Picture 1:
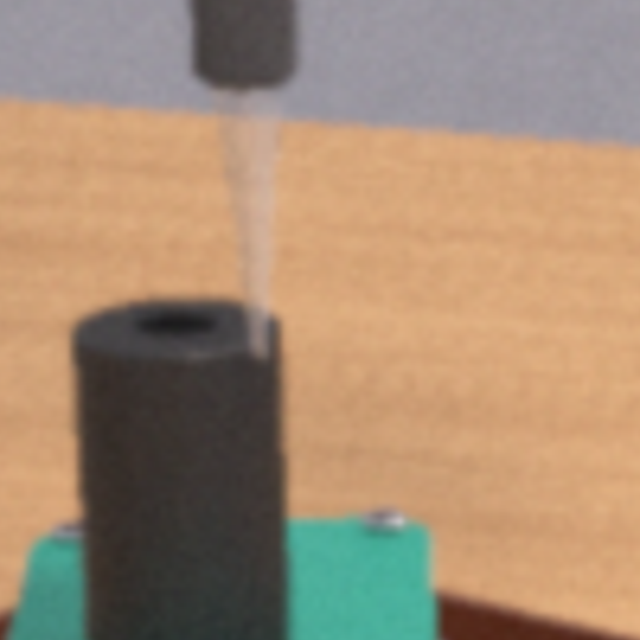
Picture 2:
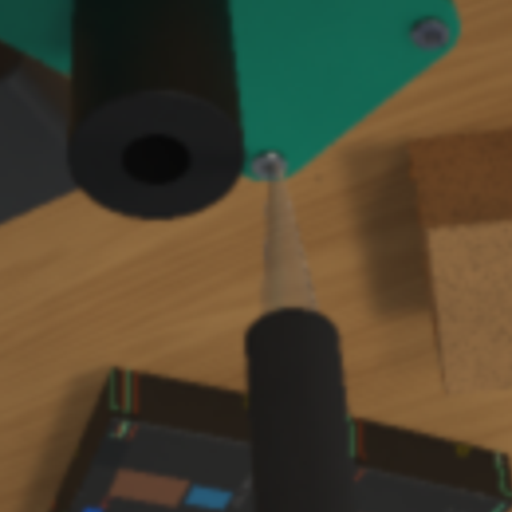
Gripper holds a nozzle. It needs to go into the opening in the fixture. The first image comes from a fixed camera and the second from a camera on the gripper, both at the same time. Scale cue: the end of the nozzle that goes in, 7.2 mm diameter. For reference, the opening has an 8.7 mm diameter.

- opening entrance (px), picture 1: (176, 324)
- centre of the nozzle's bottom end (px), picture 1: (258, 353)
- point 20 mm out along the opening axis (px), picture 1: (169, 145)
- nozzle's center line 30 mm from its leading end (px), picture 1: (246, 77)
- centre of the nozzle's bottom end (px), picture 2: (274, 163)
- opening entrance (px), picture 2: (156, 159)
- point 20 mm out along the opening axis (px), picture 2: (159, 268)
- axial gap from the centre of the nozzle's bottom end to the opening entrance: 0.2 mm
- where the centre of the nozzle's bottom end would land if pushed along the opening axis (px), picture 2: (274, 162)
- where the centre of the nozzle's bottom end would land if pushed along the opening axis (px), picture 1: (258, 354)
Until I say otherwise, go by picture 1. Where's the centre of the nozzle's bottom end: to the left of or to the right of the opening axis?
right
